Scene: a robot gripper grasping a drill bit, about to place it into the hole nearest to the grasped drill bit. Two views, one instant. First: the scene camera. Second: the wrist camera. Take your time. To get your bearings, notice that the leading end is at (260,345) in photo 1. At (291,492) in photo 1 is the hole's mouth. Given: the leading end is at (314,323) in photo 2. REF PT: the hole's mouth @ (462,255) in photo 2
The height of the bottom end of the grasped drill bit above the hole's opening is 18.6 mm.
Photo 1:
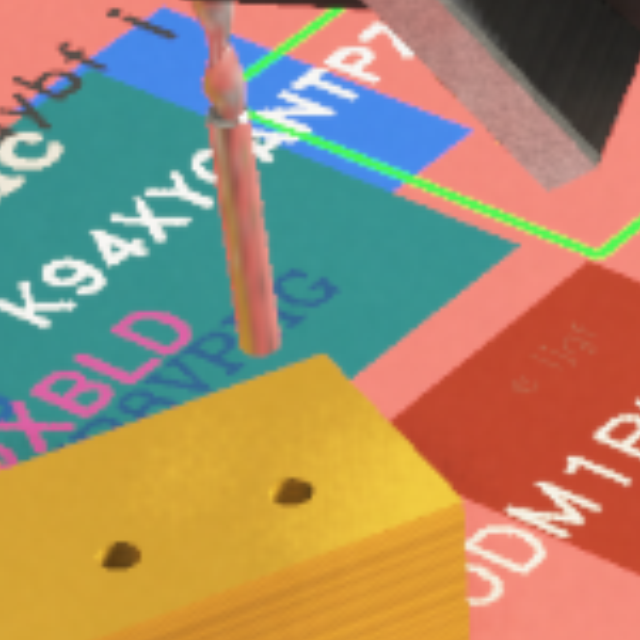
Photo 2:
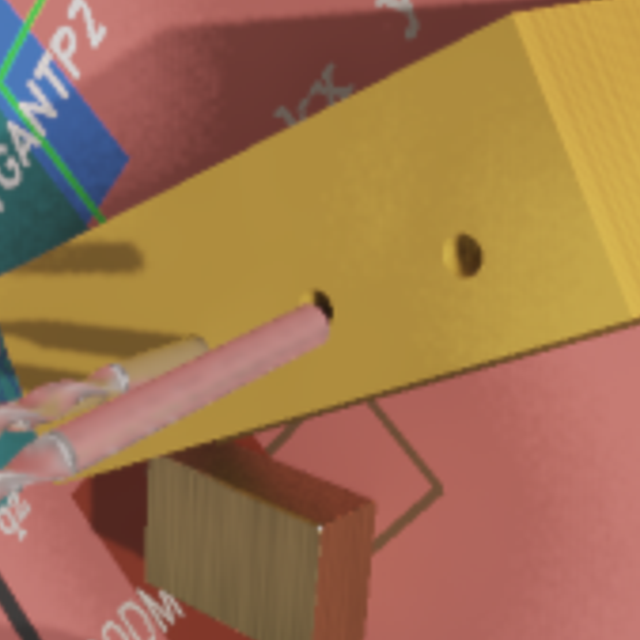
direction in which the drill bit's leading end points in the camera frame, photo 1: [0.08, 0.68, 0.73]

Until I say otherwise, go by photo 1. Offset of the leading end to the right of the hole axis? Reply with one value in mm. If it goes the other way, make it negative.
-2

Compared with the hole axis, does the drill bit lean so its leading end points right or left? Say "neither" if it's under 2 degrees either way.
right

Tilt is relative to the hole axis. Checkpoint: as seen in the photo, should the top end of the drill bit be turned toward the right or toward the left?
right
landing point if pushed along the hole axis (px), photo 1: (272,509)
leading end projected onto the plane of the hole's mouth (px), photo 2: (443,278)

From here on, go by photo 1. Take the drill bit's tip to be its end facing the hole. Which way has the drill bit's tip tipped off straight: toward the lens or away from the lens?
Away from the lens, by 8°.

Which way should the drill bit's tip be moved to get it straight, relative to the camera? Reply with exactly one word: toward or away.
toward

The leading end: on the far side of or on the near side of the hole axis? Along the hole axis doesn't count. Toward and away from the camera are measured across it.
near side
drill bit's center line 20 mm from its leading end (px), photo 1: (236,179)
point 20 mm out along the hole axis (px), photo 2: (321,303)
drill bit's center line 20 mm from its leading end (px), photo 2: (138,413)
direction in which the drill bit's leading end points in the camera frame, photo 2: [0.78, -0.33, 0.52]

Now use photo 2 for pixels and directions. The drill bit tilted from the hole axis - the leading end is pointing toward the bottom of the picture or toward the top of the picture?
up
